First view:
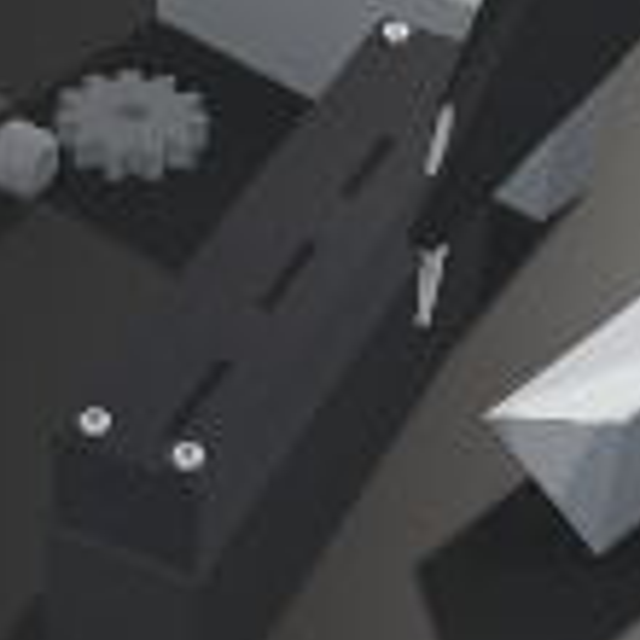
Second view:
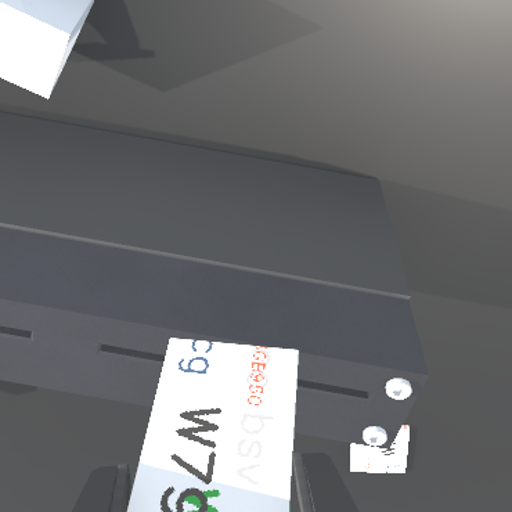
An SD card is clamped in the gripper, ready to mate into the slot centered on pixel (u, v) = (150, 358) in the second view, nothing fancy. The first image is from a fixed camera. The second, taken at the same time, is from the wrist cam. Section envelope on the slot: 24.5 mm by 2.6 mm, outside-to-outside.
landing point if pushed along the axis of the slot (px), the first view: (419, 371)
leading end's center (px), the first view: (430, 289)
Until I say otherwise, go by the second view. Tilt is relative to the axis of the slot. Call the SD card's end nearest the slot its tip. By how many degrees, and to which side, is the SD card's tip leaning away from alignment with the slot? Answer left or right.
5 degrees, right
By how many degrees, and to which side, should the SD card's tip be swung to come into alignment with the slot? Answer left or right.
5 degrees, left
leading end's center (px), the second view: (233, 346)
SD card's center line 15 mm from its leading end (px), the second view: (221, 424)
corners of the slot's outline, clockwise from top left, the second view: (100, 345), (201, 363), (199, 370), (99, 352)
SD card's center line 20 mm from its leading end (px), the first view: (436, 196)
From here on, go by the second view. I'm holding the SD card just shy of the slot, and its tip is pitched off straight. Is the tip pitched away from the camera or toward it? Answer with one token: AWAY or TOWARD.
TOWARD
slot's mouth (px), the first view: (288, 273)
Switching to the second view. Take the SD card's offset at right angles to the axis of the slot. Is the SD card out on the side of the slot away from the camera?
No
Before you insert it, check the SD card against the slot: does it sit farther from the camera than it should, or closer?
Closer
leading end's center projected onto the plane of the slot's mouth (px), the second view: (236, 269)
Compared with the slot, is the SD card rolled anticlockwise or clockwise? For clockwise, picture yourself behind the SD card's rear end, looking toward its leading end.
anticlockwise
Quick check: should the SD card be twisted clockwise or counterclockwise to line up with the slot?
clockwise
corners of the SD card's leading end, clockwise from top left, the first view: (432, 255), (443, 256), (428, 325), (416, 323)
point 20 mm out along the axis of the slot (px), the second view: (136, 437)
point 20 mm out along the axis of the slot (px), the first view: (296, 192)
